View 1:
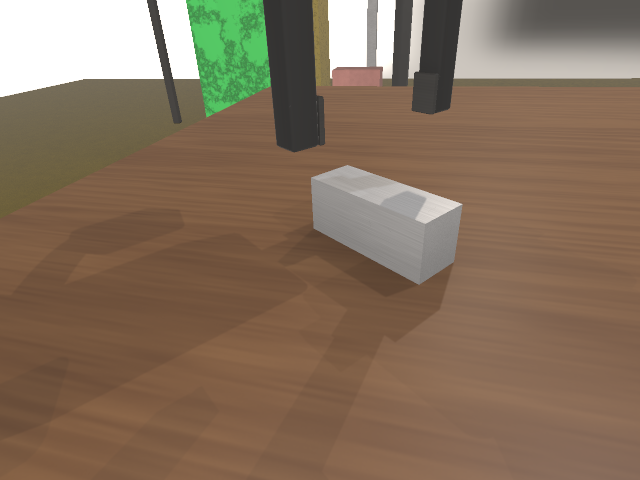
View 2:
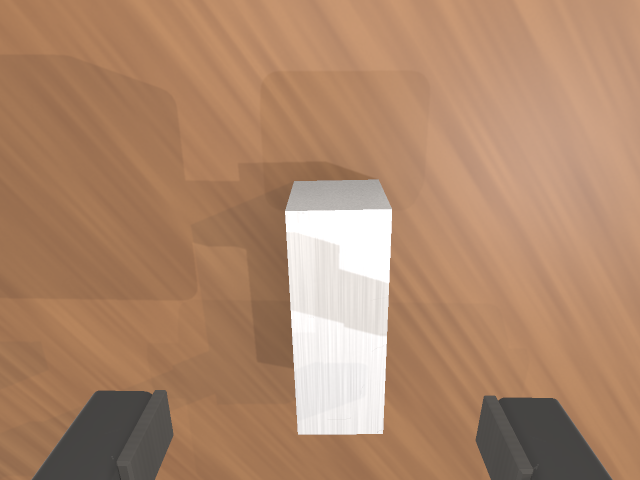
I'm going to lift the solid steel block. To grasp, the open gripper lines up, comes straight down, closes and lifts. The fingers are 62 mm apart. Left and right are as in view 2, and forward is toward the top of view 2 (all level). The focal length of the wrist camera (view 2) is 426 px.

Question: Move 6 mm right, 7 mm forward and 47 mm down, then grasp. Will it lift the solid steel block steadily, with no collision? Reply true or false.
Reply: true

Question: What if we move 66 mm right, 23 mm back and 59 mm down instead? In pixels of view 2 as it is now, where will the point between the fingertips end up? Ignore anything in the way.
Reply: (516, 340)
